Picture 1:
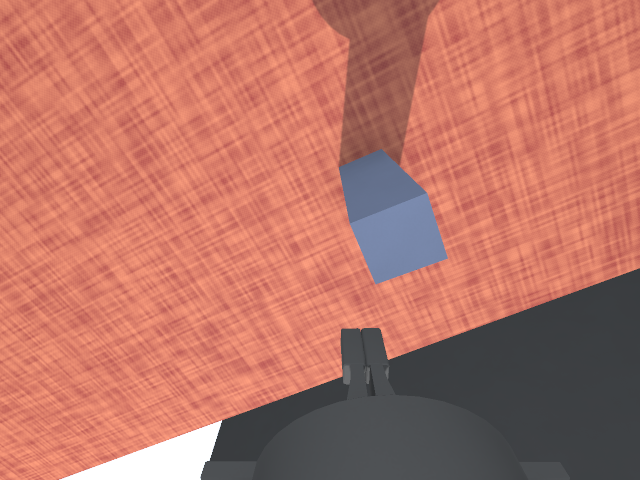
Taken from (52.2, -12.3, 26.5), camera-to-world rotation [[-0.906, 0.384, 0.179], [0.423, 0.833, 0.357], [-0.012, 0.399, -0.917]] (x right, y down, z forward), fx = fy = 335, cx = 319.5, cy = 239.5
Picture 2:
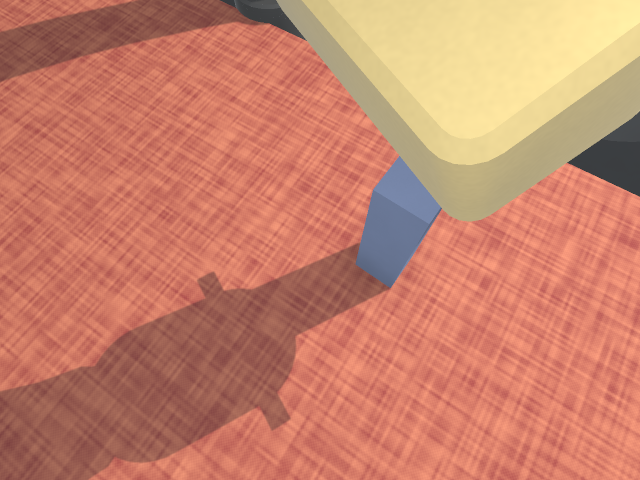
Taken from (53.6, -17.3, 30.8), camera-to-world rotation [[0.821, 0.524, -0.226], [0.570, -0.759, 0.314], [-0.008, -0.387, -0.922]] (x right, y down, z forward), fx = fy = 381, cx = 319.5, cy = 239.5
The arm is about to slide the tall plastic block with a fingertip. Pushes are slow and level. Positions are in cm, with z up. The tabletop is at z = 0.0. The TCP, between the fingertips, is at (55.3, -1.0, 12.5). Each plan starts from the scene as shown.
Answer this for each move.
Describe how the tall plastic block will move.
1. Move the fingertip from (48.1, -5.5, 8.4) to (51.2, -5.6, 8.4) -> It starts to tip over.
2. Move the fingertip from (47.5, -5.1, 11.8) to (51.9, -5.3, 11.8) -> It starts to tip over.
